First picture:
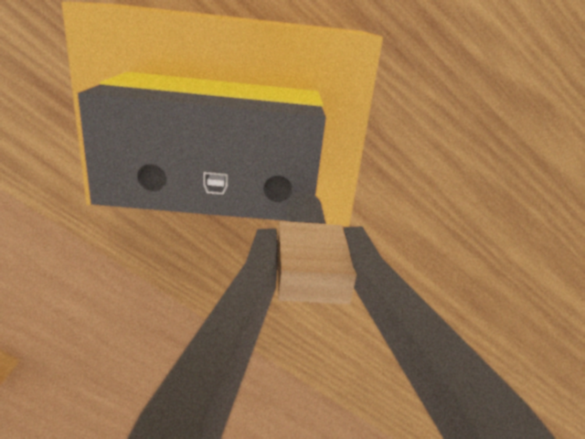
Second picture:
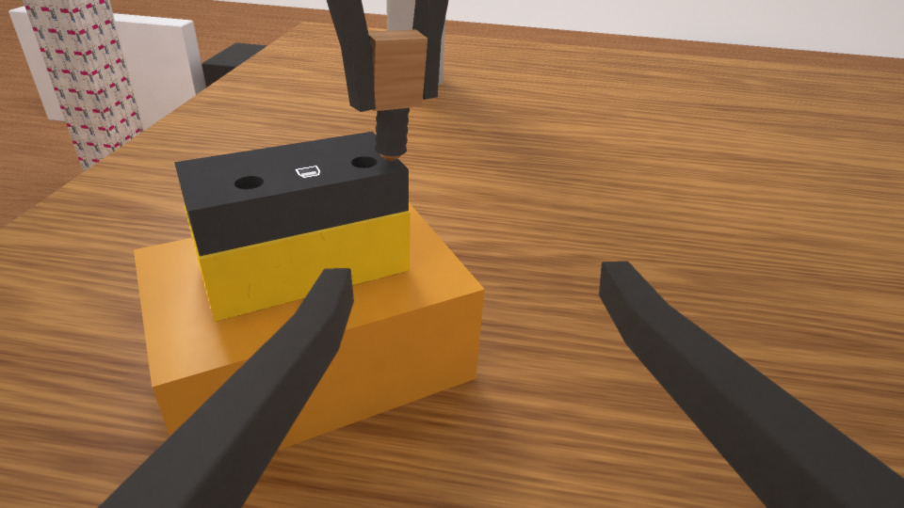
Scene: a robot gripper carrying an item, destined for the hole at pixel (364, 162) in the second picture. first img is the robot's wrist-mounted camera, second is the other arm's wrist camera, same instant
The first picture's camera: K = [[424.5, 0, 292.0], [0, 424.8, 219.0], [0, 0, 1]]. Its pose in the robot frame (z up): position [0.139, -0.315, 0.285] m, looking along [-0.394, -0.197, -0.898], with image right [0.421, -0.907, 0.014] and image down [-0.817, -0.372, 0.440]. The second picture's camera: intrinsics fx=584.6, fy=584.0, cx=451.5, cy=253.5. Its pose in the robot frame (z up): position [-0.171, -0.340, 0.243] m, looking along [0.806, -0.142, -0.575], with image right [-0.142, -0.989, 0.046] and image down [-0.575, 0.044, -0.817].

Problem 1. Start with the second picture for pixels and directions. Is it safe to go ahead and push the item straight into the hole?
No. Swing the item's back end 3 deg left and 2 deg away from the camera, pivoting on its tip. Move the item 12.0 mm left. Then guide it straight in.
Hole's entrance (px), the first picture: (277, 189)
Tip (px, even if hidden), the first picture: (303, 202)
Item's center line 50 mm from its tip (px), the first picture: (314, 274)
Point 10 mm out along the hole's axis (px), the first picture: (277, 198)
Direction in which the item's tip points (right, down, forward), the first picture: [-0.05, -0.49, 0.87]
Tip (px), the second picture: (390, 159)
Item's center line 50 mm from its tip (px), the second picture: (395, 50)
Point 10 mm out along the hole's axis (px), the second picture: (363, 142)
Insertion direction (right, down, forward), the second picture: [-0.05, 0.82, 0.57]
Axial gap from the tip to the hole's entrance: 1.5 mm
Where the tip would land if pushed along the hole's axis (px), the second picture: (390, 162)
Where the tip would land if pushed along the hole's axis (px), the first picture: (303, 201)
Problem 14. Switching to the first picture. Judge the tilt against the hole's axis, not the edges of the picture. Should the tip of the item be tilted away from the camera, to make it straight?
Yes
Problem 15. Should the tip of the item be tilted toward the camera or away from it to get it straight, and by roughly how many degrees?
Away from the camera, 3°
